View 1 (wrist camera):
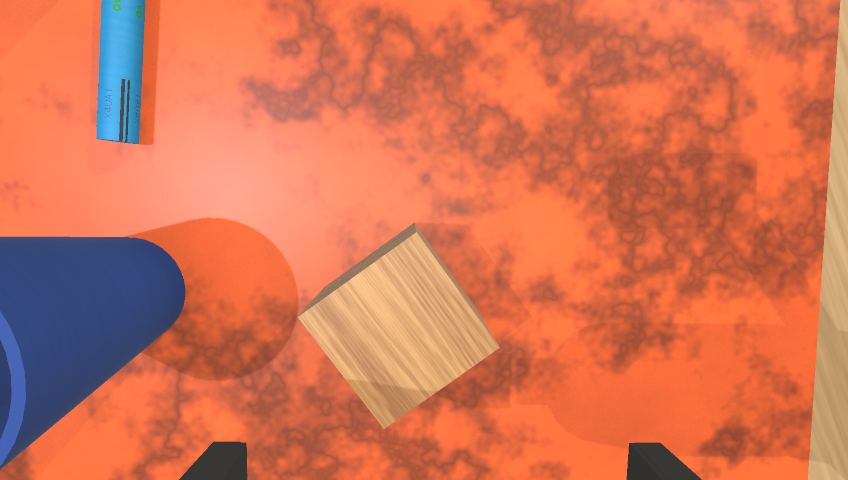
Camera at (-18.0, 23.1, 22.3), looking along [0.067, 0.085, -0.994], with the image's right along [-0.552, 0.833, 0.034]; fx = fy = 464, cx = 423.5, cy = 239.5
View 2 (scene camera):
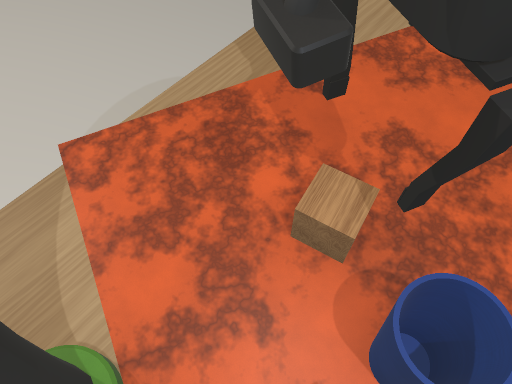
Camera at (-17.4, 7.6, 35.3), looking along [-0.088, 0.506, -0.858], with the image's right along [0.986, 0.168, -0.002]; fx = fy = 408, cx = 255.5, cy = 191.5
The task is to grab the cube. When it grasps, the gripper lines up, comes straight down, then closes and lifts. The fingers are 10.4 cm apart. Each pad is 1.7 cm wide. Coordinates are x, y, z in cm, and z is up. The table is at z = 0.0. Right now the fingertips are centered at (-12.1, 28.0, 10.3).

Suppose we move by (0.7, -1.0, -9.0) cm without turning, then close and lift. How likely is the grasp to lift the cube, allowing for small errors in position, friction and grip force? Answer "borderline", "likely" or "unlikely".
unlikely

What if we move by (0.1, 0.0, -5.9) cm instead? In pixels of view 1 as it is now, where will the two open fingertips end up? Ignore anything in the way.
(298, 385) and (558, 386)
